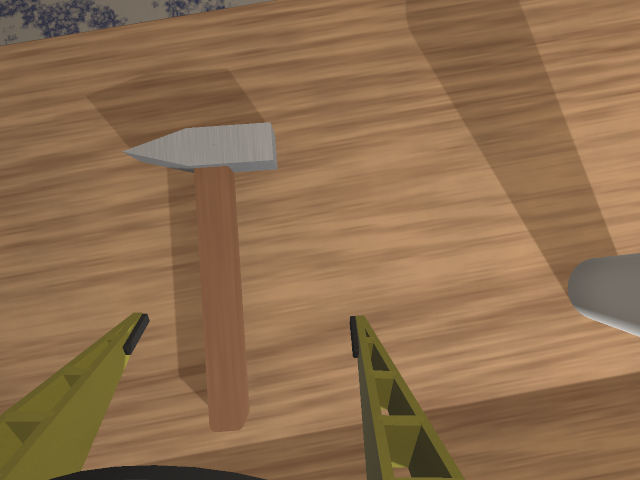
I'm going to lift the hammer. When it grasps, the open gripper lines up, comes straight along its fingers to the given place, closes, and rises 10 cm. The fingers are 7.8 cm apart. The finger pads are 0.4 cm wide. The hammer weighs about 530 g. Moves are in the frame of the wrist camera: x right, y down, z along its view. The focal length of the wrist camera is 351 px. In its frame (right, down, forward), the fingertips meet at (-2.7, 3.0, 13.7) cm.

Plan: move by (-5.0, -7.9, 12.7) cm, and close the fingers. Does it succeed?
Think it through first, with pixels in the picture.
Open fingertips: (164, 173) and (268, 175)
Their height above the table: 1.0 cm
Way in: clear.
The fingers overlap it by 1.3 cm from their tips.
Width at the pads: 2.4 cm
Once gripped, the pads press on it about 5° from head-on.
Weight: about 530 g
Center of mass: (217, 166)
The pads can hold that.
Answer: Yes
